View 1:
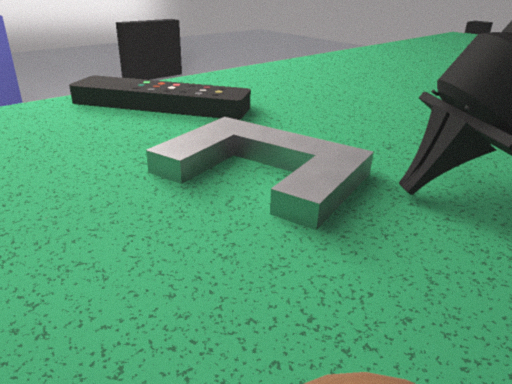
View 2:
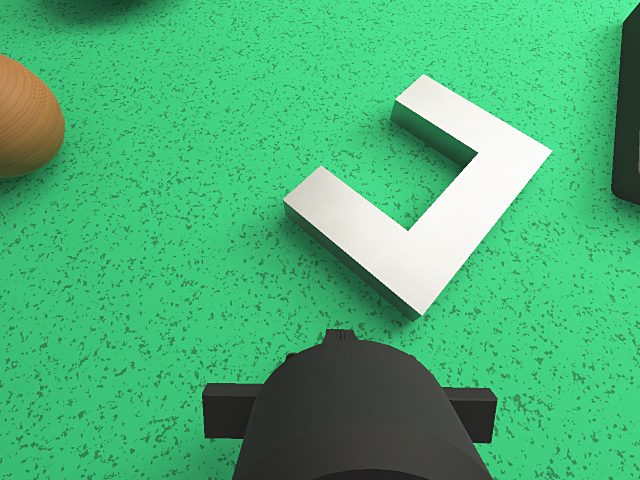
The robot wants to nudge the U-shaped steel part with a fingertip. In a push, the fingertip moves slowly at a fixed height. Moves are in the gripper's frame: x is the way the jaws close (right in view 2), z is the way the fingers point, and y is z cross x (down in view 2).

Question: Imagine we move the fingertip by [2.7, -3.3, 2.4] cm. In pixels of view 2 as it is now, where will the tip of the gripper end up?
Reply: [391, 252]

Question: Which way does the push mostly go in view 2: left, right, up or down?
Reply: up

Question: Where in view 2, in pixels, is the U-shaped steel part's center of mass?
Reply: [430, 191]

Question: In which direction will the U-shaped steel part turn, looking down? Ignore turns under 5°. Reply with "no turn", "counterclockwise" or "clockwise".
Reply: no turn
